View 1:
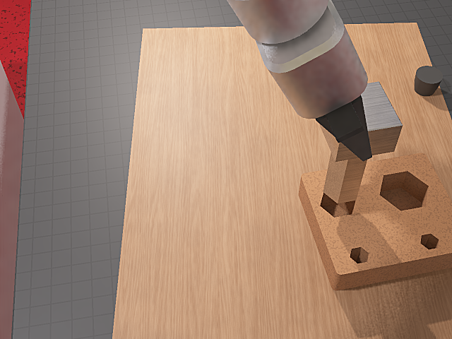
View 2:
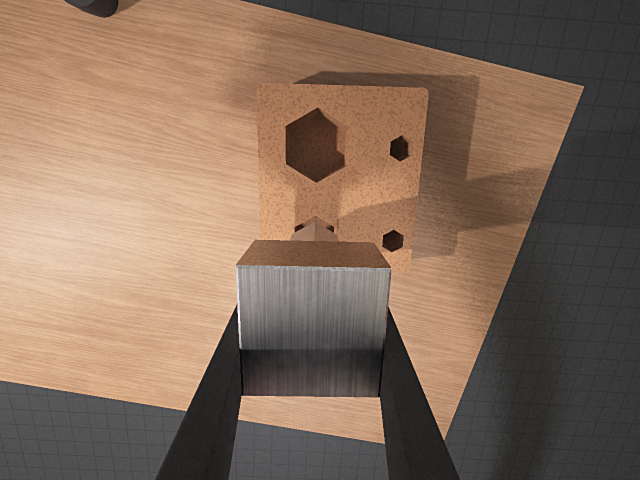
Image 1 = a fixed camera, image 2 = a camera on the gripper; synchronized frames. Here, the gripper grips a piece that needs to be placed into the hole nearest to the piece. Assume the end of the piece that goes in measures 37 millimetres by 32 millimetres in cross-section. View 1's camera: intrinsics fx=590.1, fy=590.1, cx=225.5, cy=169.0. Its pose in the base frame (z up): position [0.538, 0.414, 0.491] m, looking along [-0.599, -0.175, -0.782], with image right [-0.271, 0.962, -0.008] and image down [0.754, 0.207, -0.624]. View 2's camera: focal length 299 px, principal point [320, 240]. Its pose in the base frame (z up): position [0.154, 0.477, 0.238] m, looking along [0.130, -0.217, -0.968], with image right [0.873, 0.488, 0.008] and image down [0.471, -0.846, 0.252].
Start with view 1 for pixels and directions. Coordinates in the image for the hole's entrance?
[338, 202]
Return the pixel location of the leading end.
[341, 188]
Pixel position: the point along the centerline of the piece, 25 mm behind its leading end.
[345, 172]
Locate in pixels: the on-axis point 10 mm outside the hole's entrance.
[339, 196]
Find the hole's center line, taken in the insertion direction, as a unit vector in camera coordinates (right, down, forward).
[0.01, 0.62, 0.78]
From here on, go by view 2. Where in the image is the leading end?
[314, 247]
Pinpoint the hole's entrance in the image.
[315, 239]
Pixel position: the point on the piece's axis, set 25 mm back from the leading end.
[314, 258]
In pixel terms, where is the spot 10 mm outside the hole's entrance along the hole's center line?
[314, 242]
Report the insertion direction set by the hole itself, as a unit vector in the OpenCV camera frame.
[-0.01, -0.25, 0.97]
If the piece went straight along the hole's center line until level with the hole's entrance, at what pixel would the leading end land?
[314, 239]
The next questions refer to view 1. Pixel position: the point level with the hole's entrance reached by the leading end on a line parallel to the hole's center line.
[338, 202]
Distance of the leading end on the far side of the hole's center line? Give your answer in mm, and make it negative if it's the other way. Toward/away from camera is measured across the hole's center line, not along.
0
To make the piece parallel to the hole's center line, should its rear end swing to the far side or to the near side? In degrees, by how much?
0 degrees
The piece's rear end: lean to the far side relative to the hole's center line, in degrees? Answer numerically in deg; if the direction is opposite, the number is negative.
0
